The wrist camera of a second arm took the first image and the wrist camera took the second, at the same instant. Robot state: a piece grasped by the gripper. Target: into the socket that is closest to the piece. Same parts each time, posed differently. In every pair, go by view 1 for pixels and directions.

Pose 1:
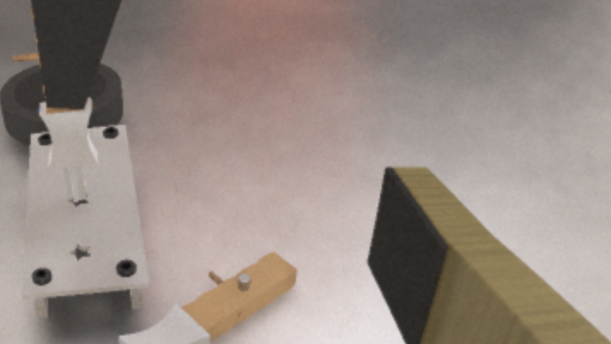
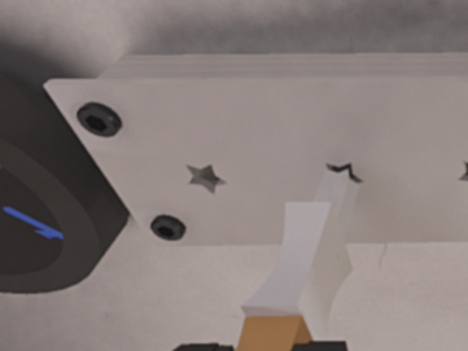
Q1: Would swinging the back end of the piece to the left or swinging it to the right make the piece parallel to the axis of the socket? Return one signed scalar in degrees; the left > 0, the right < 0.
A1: 0
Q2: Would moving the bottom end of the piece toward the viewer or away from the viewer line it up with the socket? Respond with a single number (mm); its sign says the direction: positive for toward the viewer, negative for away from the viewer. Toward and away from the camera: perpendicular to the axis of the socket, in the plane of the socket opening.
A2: 0.0
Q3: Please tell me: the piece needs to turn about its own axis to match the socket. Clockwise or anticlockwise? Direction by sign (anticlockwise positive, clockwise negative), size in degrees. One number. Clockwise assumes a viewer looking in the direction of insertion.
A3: 0
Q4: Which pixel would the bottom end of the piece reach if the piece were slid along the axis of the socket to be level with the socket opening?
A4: (78, 199)

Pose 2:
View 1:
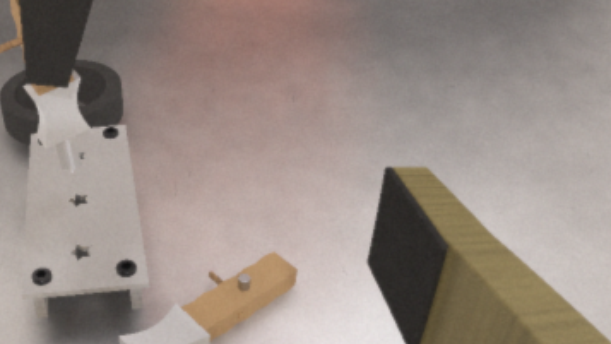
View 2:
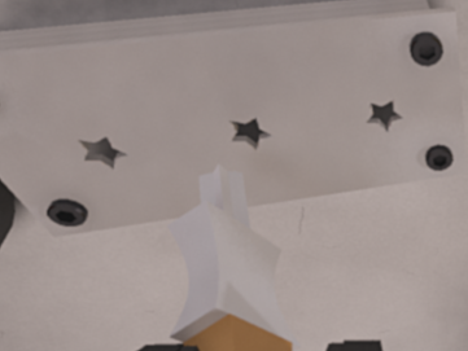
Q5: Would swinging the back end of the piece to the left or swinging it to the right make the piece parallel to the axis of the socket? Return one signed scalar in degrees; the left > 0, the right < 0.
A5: -4
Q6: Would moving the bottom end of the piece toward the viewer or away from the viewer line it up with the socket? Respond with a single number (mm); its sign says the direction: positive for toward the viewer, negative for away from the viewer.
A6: +3.8
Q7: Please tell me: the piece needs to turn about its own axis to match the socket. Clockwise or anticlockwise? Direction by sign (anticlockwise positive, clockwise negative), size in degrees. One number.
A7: -24
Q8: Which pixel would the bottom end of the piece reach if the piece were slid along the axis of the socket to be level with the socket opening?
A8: (75, 192)
